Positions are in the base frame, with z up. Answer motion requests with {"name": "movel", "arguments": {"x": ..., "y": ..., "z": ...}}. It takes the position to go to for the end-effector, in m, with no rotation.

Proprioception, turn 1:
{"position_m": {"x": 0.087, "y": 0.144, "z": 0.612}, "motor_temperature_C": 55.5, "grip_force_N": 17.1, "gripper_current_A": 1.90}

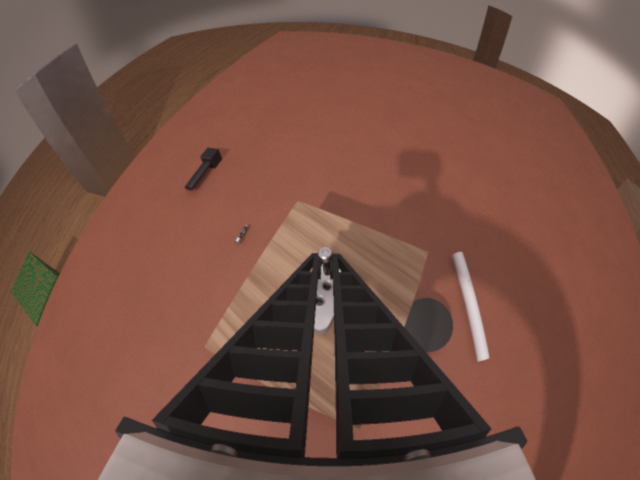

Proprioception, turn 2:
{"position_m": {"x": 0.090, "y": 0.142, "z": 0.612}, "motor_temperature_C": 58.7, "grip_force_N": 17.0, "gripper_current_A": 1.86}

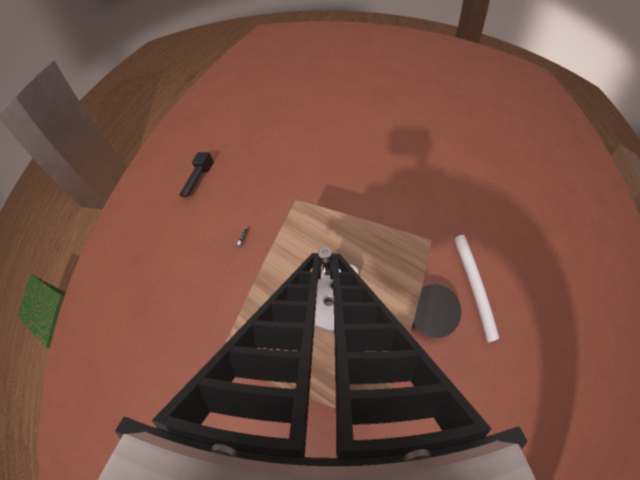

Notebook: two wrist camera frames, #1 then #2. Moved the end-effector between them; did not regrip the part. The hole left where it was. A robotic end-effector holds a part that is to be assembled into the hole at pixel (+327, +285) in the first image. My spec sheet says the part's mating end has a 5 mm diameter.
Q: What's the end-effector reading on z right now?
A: 0.612
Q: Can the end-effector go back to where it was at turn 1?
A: {"name": "movel", "arguments": {"x": 0.087, "y": 0.144, "z": 0.612}}
